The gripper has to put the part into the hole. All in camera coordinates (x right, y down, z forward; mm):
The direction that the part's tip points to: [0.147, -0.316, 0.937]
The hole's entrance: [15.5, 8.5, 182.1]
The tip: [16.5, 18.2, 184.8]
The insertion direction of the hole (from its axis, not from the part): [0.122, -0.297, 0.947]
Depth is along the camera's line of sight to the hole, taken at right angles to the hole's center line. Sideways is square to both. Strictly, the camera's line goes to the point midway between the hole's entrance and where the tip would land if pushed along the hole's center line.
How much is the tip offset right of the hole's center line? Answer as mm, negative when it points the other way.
+1.8
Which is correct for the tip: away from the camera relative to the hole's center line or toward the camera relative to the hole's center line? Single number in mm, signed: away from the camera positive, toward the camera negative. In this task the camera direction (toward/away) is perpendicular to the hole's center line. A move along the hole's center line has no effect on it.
+10.0
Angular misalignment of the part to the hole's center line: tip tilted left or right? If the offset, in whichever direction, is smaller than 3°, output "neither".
neither
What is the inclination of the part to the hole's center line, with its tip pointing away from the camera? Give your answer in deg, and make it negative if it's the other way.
-1
